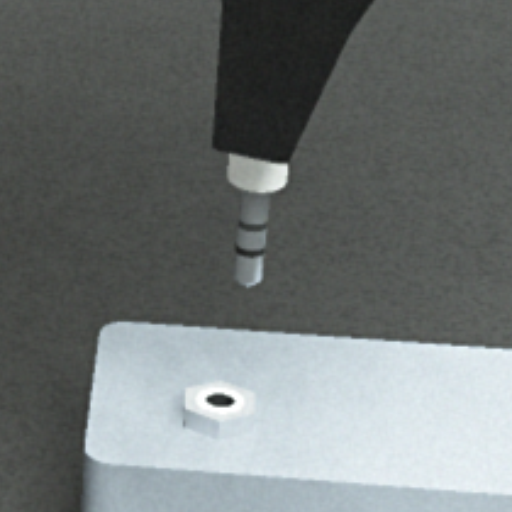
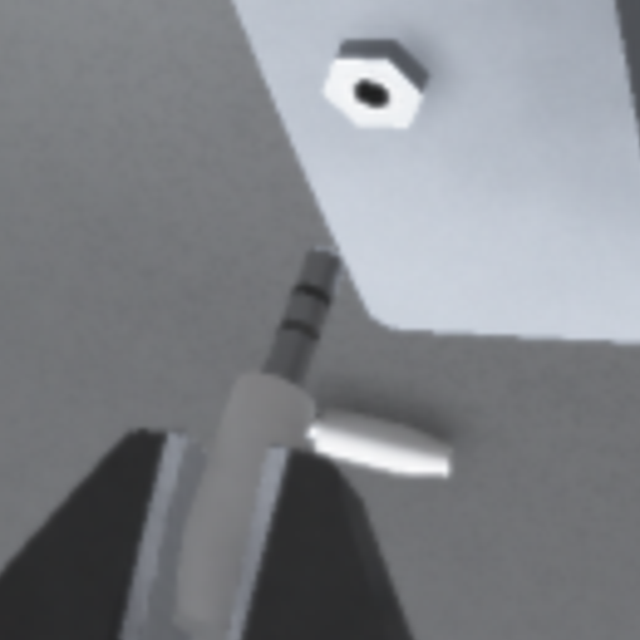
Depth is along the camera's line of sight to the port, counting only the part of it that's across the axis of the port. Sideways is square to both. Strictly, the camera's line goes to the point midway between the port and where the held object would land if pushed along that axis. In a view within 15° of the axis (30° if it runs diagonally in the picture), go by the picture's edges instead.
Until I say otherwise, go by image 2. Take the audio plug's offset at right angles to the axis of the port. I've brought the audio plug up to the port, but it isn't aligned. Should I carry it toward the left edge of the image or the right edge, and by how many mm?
The left edge, 1.1 mm

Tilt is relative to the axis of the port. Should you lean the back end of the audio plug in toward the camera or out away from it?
toward

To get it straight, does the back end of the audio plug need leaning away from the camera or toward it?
Toward the camera

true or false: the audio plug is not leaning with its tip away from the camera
true

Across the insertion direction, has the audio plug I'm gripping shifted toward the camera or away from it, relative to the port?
It has shifted away from the camera.

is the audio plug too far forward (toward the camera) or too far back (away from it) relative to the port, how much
too far back, 1.7 mm

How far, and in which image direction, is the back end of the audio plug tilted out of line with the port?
2° to the left
